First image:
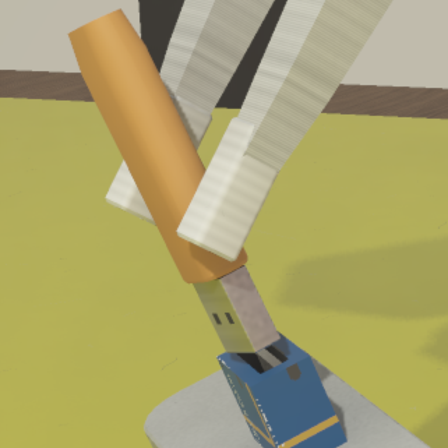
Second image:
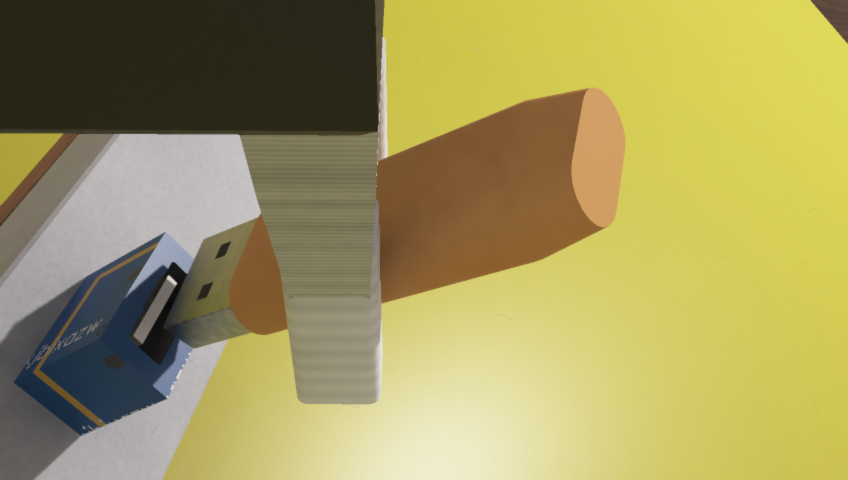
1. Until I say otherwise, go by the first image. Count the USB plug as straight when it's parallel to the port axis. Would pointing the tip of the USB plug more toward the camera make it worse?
Yes
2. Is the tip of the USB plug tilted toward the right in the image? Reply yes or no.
yes
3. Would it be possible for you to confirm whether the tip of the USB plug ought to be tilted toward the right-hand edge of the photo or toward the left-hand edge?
It ought to be tilted toward the left-hand edge.
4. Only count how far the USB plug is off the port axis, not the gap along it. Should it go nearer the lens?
No
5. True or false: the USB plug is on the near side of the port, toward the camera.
True
